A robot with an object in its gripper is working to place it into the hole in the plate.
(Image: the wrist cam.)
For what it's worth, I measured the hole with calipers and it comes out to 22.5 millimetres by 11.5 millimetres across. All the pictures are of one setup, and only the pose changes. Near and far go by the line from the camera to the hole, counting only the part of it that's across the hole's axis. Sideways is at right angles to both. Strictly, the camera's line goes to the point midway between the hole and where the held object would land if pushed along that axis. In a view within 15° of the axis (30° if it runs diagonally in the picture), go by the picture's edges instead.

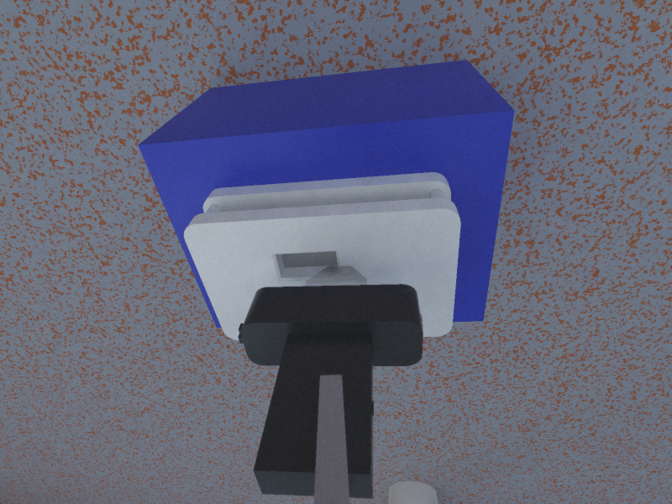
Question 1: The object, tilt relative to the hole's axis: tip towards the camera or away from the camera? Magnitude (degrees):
3° away
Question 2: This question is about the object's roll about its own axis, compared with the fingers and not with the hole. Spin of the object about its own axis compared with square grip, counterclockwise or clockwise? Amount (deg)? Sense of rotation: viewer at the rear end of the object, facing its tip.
6° counterclockwise
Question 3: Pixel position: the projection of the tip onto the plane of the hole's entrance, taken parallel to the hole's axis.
(340, 265)

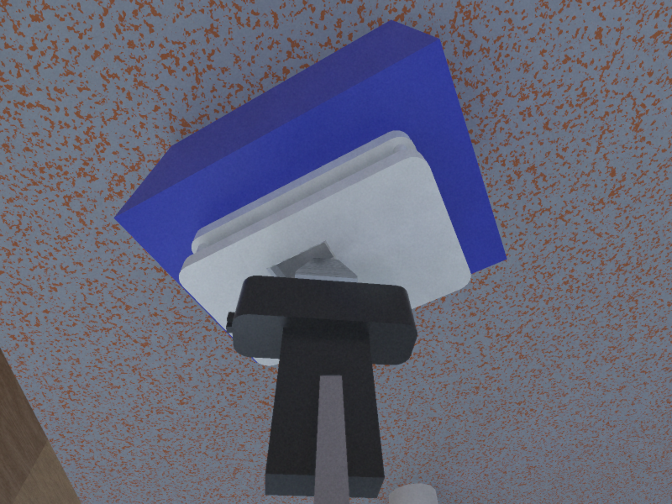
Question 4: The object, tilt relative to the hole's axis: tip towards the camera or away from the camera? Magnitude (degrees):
2° towards
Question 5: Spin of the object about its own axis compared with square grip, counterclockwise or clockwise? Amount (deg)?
6° clockwise
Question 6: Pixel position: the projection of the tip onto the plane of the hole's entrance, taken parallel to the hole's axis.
(325, 257)

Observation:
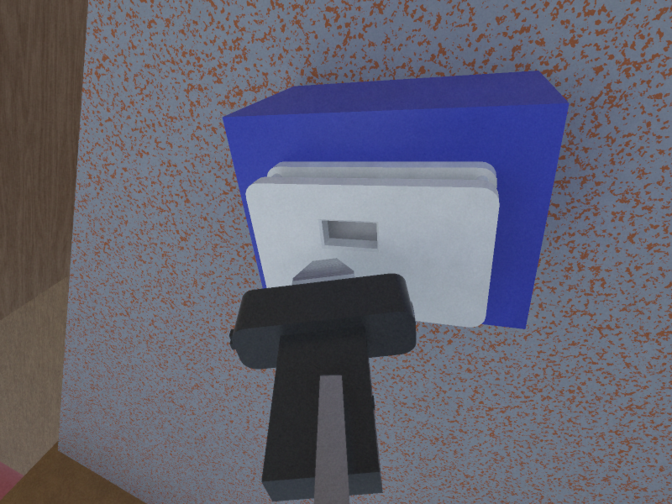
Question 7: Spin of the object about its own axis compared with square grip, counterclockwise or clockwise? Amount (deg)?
8° counterclockwise
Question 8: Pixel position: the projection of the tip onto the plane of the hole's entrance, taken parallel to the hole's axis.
(342, 234)

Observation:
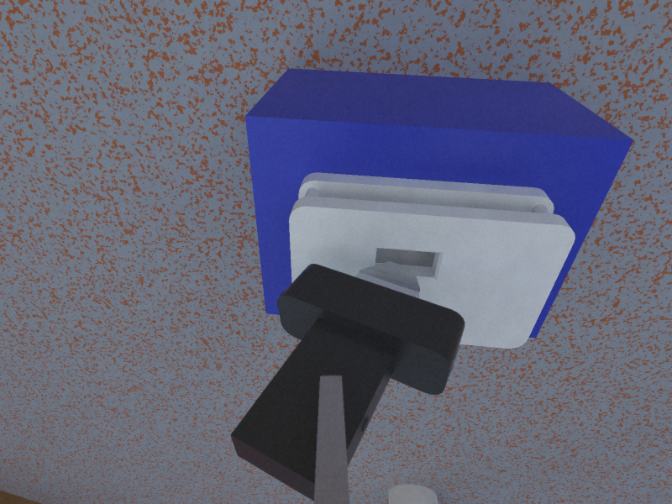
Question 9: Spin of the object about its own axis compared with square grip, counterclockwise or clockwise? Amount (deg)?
0°
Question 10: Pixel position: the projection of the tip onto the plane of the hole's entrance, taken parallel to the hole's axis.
(399, 253)

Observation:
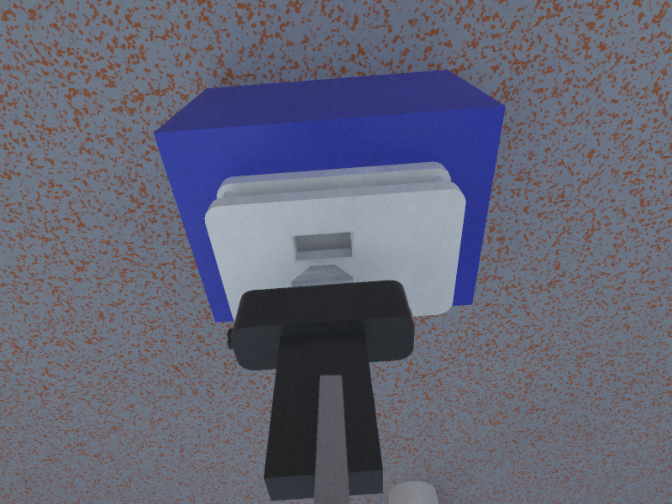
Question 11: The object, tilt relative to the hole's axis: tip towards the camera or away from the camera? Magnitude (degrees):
0°
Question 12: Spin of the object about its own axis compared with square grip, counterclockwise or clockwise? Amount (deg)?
4° counterclockwise
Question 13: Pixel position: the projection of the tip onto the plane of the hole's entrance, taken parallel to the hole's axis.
(323, 246)

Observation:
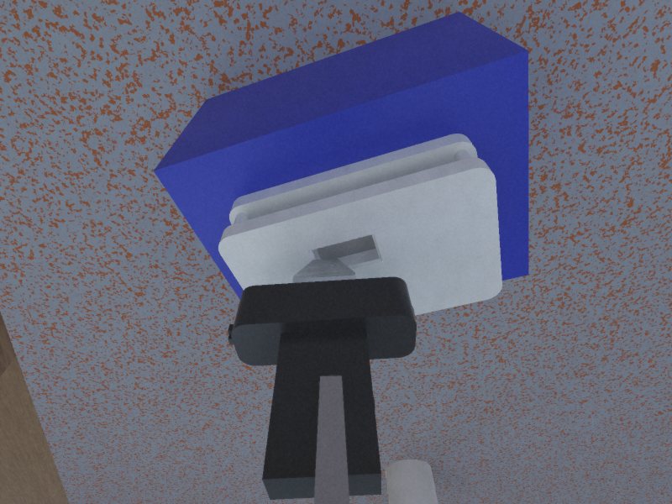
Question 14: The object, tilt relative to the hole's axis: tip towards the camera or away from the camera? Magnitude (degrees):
3° away
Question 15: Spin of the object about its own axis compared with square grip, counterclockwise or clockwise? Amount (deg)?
4° counterclockwise
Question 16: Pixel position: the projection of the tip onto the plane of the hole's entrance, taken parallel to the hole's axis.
(325, 255)

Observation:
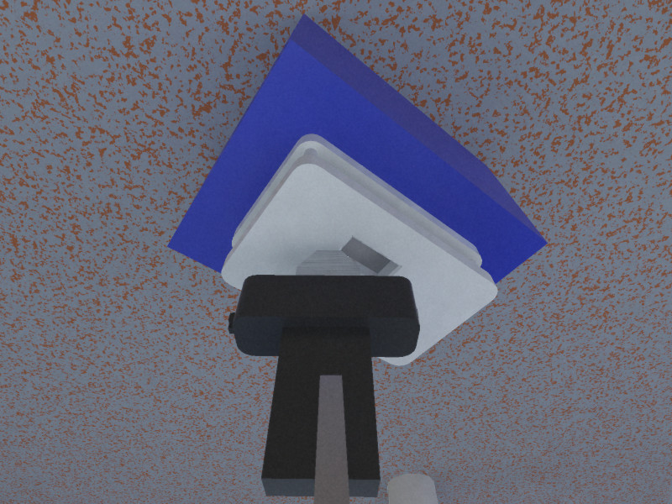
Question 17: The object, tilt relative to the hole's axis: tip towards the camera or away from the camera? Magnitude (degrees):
3° towards
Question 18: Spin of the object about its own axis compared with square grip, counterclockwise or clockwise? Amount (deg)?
0°
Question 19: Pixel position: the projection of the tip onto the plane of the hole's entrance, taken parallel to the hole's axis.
(329, 243)

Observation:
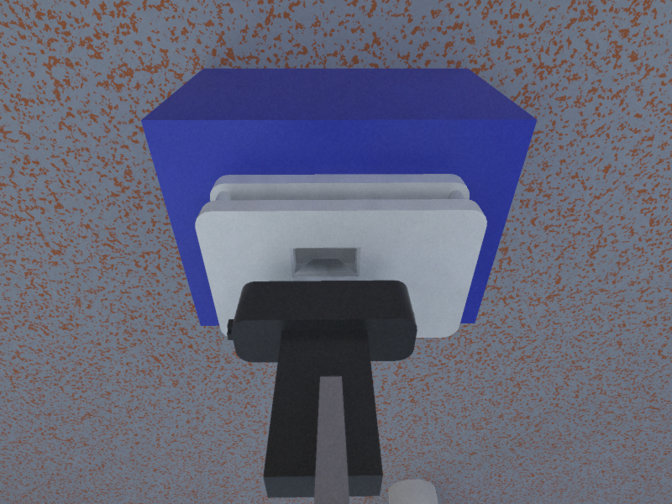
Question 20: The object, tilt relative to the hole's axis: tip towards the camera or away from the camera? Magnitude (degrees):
0°
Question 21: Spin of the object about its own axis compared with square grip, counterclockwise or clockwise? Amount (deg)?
0°
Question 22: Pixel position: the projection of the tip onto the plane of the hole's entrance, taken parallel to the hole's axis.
(325, 263)
